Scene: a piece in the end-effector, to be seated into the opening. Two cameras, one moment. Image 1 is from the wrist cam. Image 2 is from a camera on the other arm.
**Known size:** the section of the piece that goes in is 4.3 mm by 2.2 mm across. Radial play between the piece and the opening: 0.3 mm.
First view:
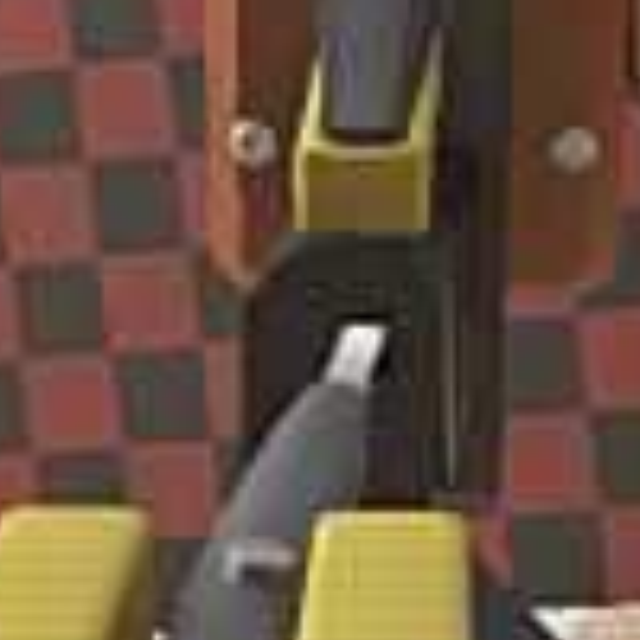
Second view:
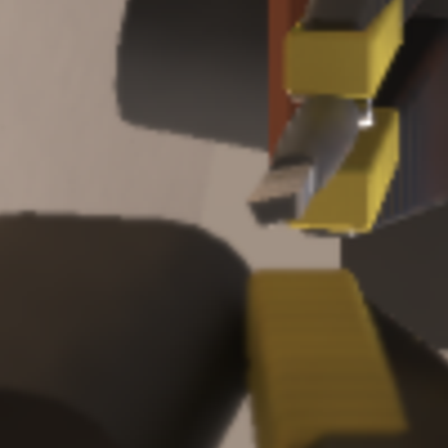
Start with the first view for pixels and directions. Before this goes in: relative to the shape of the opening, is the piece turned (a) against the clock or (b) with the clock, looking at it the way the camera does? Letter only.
b
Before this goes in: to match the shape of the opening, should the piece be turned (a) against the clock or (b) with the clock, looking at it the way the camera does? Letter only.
a
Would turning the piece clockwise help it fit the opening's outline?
No.
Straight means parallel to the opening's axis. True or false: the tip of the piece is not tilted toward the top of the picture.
False
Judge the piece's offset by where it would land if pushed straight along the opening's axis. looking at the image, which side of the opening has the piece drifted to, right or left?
right
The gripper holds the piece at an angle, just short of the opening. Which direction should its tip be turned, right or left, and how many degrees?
Left, 3 degrees
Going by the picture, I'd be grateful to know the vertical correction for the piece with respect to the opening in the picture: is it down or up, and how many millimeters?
Down, 4 mm
